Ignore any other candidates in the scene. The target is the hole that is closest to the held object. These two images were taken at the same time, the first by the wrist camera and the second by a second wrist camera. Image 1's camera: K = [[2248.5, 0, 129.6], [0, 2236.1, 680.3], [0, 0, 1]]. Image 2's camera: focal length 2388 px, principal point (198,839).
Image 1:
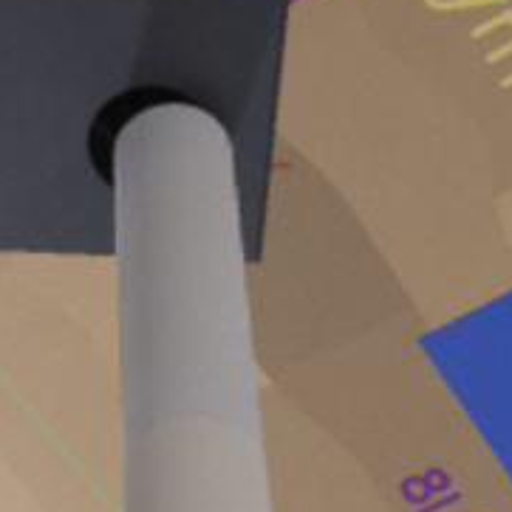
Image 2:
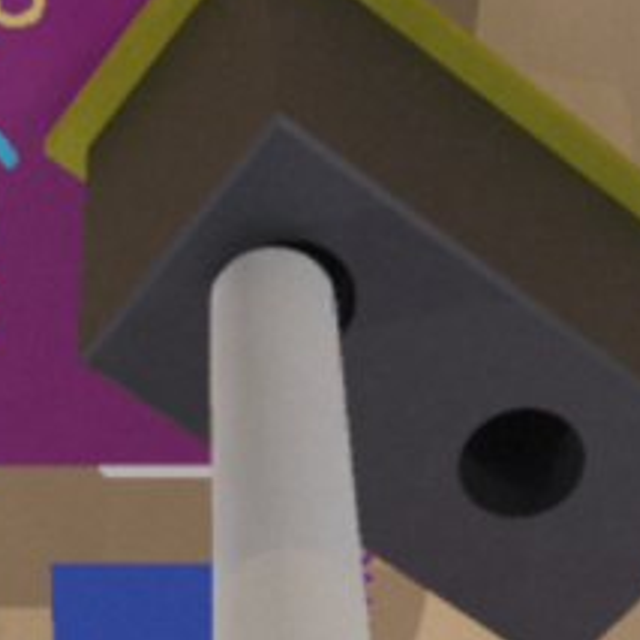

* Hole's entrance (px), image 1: (150,143)
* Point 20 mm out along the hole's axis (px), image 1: (152,251)
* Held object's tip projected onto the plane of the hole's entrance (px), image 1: (171,142)
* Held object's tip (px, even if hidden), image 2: (271,301)
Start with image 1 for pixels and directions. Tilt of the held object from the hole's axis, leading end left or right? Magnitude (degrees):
Left, 1°
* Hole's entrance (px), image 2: (289,301)
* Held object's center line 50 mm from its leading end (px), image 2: (289,603)
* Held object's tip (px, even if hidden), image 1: (172,152)
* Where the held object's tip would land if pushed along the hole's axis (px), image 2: (270,291)
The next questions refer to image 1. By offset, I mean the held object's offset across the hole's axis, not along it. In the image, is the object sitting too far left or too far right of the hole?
Right
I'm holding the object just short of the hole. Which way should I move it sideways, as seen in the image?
Left.
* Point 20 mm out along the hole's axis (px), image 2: (300,410)
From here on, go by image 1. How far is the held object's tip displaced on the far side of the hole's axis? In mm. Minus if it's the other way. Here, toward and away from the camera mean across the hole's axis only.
0.0
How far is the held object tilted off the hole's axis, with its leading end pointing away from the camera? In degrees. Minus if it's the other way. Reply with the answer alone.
0
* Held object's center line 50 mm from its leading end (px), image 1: (193,463)
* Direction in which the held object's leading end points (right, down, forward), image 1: [-0.02, -0.68, 0.73]
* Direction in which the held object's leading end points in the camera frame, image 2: [0.00, -0.63, 0.77]
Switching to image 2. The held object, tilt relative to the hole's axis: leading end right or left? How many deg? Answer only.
Right, 1°
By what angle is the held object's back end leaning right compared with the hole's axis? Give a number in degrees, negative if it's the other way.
-1
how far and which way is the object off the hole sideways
1.7 mm left
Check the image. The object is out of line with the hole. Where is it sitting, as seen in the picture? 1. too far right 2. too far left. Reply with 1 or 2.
2
